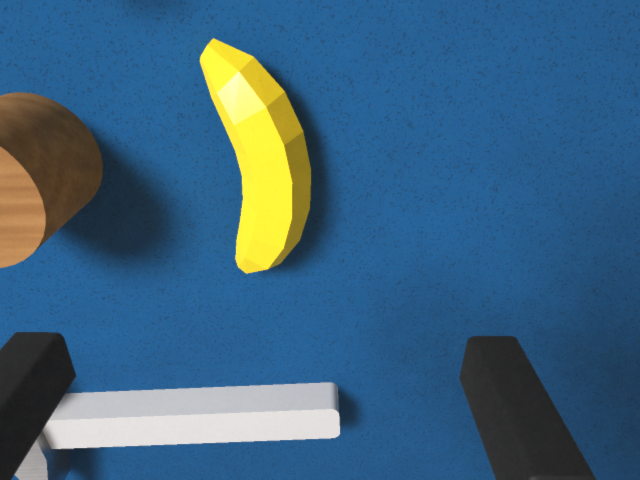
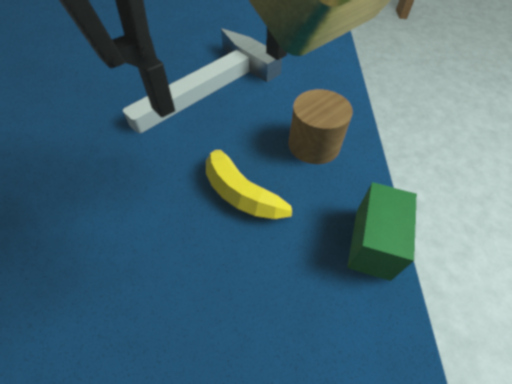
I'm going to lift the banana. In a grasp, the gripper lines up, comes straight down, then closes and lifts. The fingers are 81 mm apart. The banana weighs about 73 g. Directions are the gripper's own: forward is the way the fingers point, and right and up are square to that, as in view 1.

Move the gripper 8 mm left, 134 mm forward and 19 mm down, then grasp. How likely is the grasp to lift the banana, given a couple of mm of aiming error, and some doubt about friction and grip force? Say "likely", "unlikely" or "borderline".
borderline
